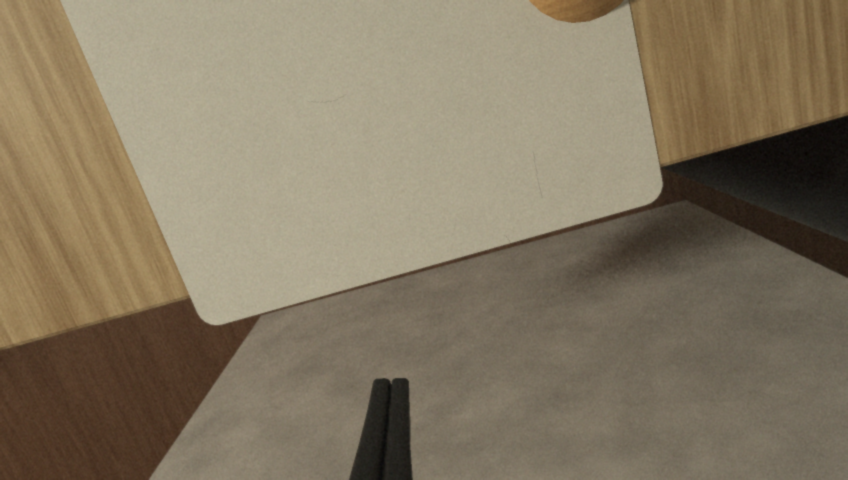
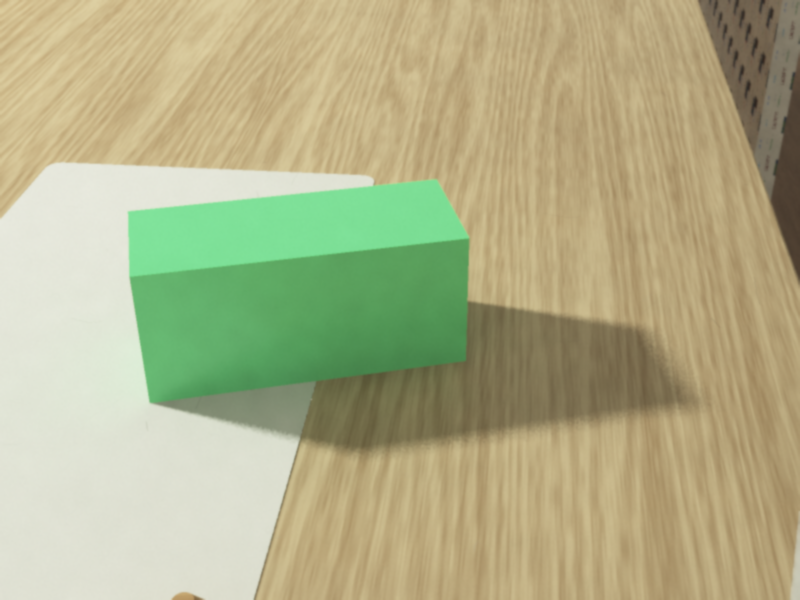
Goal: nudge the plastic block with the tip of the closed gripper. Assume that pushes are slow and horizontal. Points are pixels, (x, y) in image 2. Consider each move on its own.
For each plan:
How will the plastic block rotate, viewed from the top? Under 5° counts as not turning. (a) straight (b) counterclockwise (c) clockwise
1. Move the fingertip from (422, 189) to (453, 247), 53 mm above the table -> c
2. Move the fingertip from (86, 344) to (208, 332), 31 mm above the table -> b
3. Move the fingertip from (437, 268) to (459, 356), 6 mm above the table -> c
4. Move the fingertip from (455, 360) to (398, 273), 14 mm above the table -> b
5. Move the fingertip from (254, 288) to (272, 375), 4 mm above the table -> b
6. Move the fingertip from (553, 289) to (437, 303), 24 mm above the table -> a
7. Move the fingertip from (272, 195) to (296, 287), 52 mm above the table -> b
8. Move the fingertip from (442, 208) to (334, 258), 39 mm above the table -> c
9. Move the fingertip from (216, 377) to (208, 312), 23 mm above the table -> c
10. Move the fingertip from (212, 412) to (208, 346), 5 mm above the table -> c
